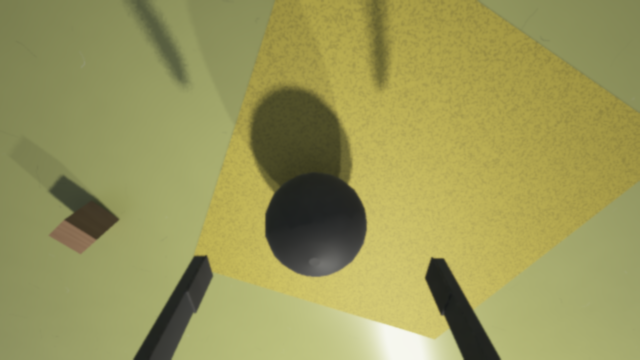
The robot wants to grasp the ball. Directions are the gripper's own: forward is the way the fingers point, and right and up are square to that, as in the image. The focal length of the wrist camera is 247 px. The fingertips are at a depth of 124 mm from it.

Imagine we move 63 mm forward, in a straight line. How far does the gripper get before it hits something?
All the way

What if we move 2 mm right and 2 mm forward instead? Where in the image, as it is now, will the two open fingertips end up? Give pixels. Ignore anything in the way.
[215, 262] and [429, 264]

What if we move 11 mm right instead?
[232, 266] and [449, 268]

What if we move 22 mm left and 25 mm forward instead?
[189, 231] and [373, 233]

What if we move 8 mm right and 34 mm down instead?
[237, 307] and [428, 308]

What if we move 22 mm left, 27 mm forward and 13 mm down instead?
[195, 245] and [370, 246]

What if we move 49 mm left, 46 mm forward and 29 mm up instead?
[148, 171] and [328, 172]

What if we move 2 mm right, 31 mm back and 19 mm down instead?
[196, 354] and [450, 356]
